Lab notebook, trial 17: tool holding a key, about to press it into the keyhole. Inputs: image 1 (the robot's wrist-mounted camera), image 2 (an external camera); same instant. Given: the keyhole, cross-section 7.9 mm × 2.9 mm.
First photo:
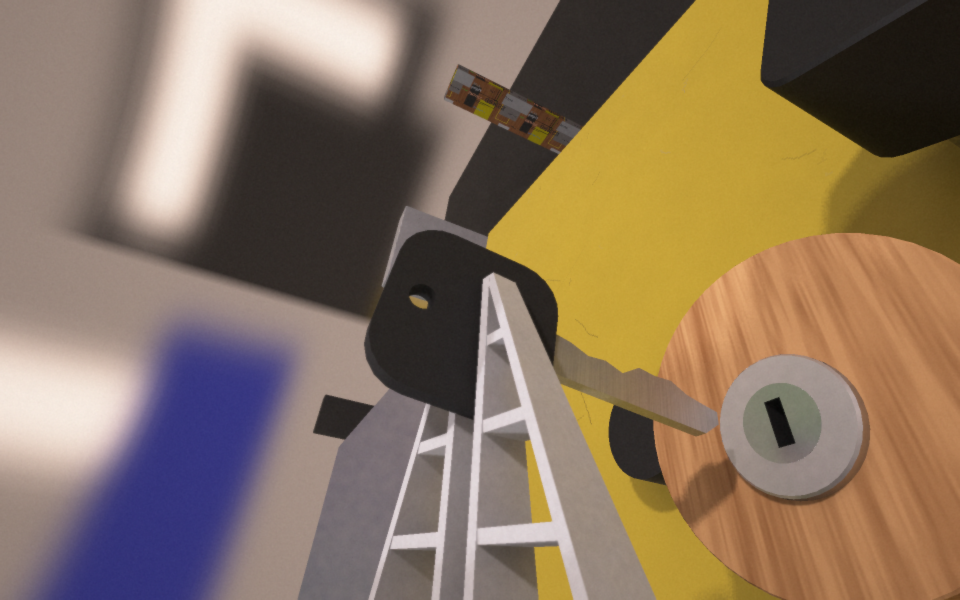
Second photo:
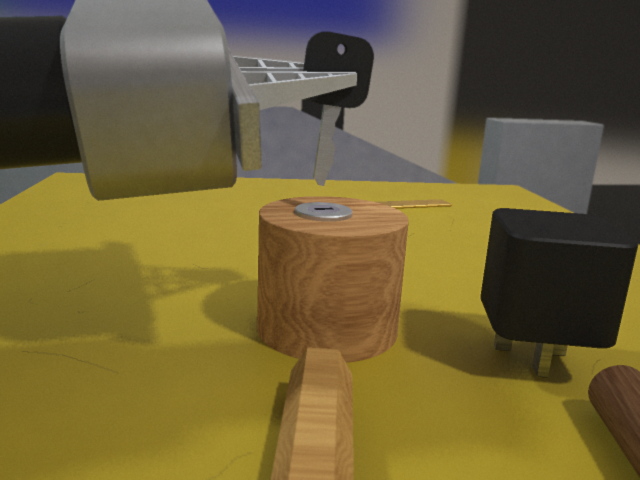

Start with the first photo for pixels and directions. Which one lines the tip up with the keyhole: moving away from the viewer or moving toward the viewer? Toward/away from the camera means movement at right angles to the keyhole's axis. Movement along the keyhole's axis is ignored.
Toward
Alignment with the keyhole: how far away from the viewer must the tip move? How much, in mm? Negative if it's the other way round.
-5
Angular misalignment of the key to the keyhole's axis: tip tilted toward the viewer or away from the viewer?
Toward
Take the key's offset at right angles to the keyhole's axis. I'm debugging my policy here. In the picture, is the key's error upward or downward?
Downward
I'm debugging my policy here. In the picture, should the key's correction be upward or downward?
Upward
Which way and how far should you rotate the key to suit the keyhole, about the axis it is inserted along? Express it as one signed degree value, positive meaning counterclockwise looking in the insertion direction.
+2°
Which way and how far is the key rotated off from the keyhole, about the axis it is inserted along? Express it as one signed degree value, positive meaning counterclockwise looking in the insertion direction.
-2°
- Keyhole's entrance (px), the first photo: (779, 422)
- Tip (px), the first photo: (712, 420)
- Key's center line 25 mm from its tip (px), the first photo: (588, 369)
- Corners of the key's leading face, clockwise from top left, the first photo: (706, 415), (717, 412), (718, 424), (708, 427)
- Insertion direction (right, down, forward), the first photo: [0.91, 0.30, 0.30]
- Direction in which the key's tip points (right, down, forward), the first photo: [0.90, 0.38, 0.22]
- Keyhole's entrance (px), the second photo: (323, 208)
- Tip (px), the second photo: (320, 185)
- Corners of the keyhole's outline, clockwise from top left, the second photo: (313, 208), (331, 207), (334, 209), (315, 210)
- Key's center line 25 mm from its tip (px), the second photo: (330, 123)
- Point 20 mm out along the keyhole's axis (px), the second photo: (326, 159)
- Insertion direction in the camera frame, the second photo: [-0.05, 0.95, 0.30]
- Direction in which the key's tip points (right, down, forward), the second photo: [-0.15, 0.96, 0.24]
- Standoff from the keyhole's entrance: 9 mm
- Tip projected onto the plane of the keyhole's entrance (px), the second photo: (319, 205)
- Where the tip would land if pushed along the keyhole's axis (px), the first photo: (749, 430)
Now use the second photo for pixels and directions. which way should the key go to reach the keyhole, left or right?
right
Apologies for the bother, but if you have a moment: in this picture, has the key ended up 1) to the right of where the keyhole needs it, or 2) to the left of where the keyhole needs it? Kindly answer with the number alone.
2
